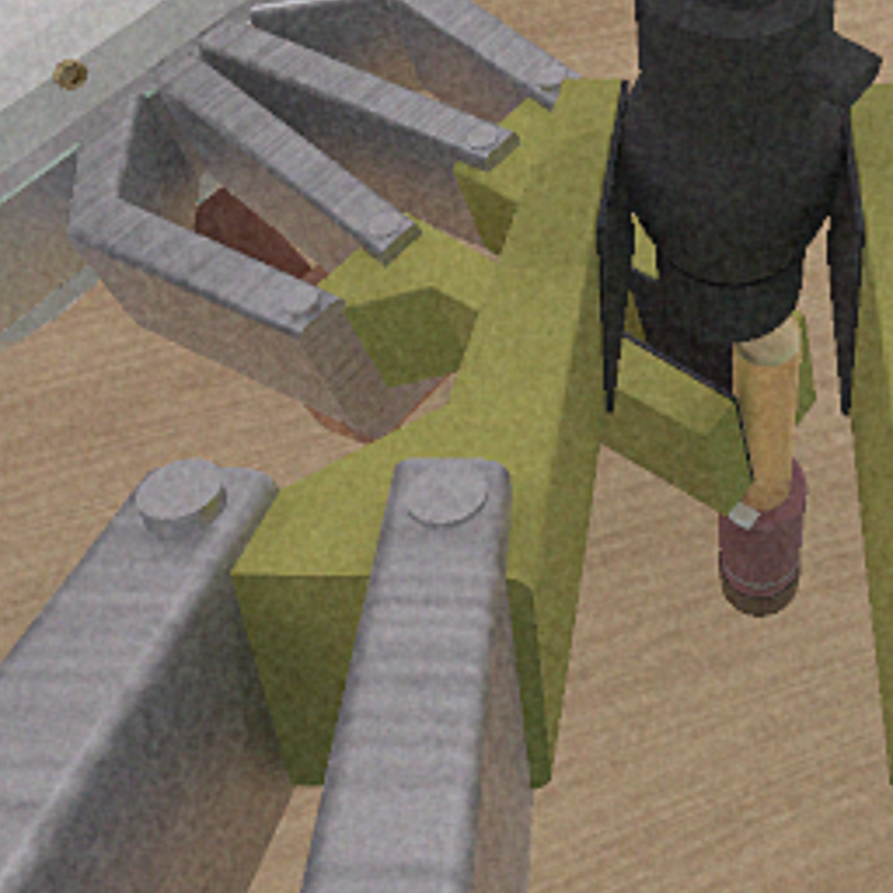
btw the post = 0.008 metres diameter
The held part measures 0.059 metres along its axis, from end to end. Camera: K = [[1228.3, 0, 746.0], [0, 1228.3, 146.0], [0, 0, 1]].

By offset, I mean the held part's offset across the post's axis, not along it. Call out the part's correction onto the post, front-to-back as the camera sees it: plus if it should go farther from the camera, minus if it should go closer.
-0.7 mm
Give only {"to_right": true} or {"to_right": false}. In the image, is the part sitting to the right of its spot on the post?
{"to_right": false}
